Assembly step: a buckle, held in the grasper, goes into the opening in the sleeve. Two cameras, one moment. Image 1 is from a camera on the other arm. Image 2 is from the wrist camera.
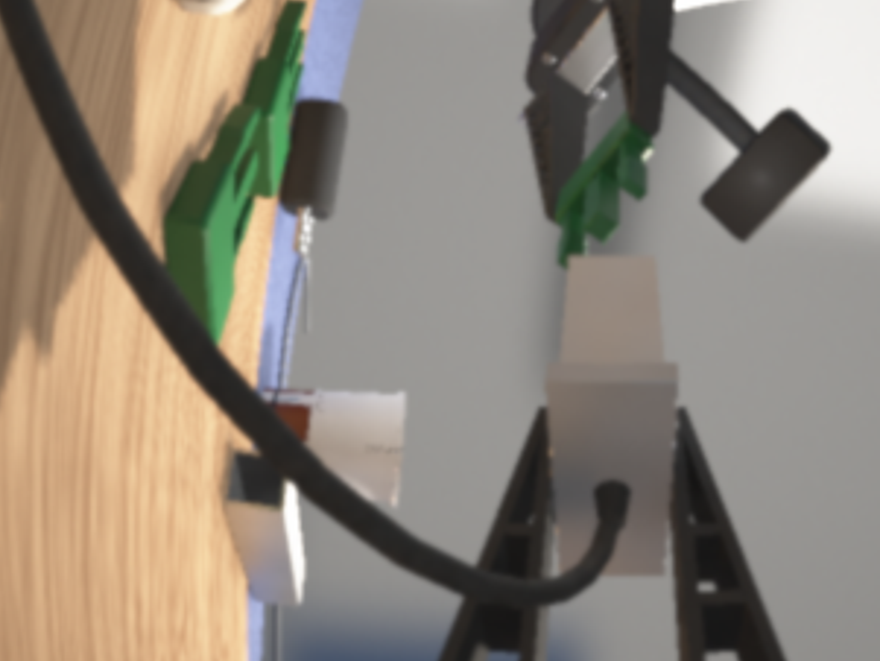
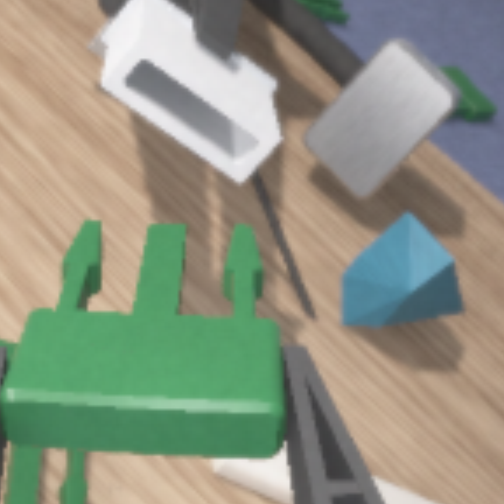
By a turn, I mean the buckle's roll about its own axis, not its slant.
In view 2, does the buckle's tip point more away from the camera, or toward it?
Away
